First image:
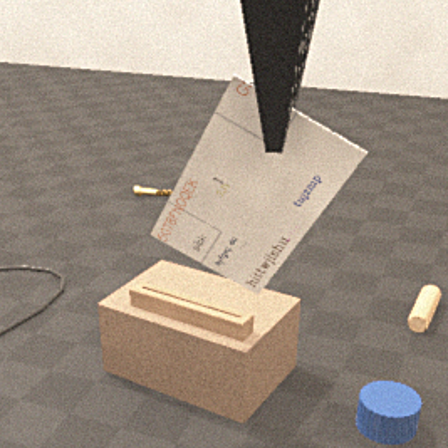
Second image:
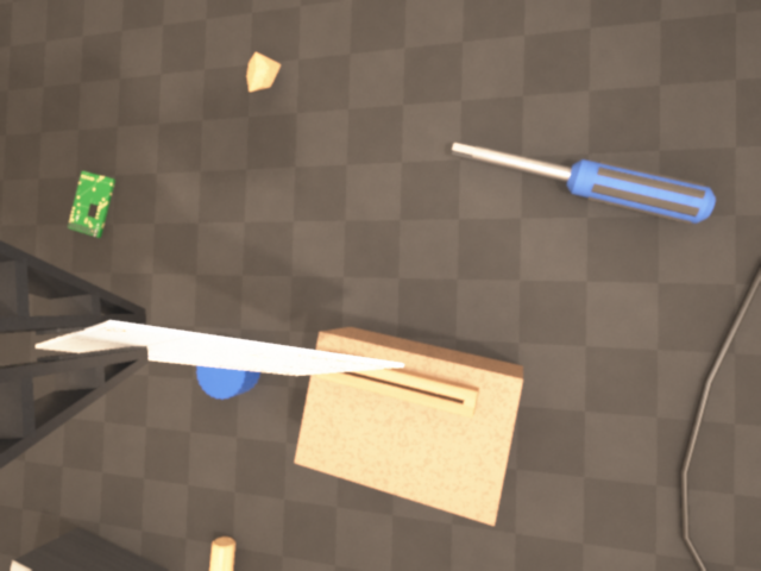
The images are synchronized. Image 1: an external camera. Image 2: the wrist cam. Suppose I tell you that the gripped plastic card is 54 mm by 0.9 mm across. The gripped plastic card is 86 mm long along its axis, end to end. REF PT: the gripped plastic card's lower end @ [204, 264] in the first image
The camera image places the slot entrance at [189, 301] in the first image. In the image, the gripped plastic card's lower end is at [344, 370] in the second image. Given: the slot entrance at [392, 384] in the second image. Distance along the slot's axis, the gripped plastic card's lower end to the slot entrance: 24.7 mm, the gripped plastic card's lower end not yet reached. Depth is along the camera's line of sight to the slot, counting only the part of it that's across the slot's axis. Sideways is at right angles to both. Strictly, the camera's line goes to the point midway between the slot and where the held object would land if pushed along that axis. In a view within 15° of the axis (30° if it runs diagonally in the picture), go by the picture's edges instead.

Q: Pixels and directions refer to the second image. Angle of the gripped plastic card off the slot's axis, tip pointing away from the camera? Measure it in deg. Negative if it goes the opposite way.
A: -22

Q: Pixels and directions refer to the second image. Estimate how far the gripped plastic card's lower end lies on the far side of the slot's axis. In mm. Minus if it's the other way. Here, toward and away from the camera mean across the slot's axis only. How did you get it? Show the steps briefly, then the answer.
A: The second image: tip at [344, 370], slot at [392, 384]
The first image: tip at [204, 264], slot at [189, 301]
Let g be the gap along the axis, d the offset away from the second image's camera, and s the offset downward in the second image
s ≈ -12.1 mm
In the second image it looks 11.2 mm out along the axis: 0.29 g + 0.95 d + 0.1 s = 11.2
In the first image it looks 15.8 mm out along the axis: 0.87 g + 0.05 d + 0.49 s = 15.8
Solving: g = 24.7 mm, d = 5.5 mm
Answer: 5.5

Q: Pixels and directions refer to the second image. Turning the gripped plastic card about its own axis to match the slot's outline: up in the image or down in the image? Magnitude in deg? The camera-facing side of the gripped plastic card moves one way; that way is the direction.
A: 17 deg down

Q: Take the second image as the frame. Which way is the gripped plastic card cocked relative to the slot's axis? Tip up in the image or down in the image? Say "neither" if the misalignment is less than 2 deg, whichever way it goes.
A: Down
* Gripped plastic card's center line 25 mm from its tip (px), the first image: [228, 227]
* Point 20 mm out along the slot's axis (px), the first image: [189, 262]
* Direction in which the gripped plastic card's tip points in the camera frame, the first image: [-0.37, 0.55, 0.75]
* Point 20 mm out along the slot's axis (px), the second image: [378, 393]
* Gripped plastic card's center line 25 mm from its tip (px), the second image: [284, 362]
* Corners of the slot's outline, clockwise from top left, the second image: [328, 365], [462, 399], [461, 404], [327, 370]
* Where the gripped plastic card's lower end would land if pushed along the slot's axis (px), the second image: [366, 361]
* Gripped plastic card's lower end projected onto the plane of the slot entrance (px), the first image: [204, 313]
